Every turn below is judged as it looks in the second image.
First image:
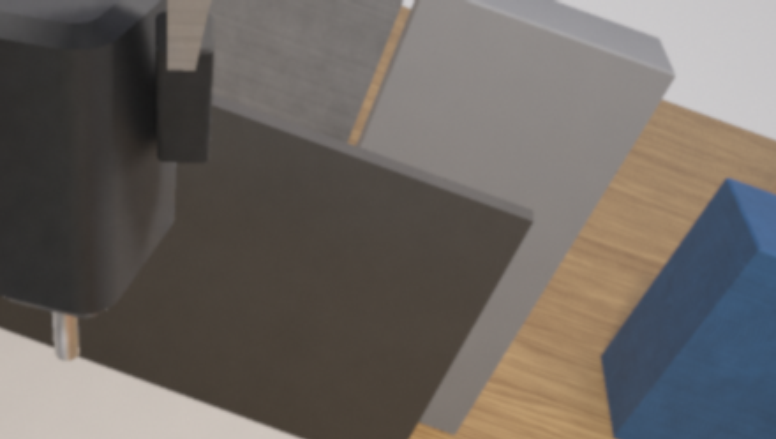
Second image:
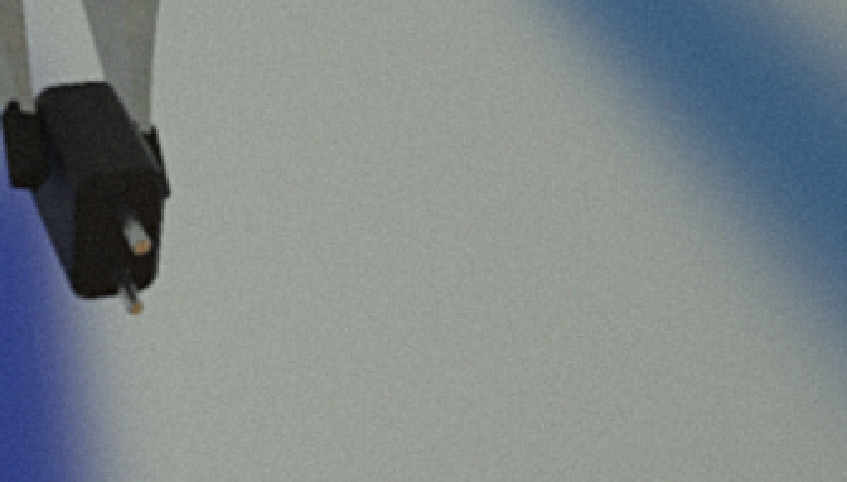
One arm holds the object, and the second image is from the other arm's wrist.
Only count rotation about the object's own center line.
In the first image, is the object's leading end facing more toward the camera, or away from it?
away

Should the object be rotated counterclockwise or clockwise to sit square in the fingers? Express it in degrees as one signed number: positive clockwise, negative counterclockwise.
19
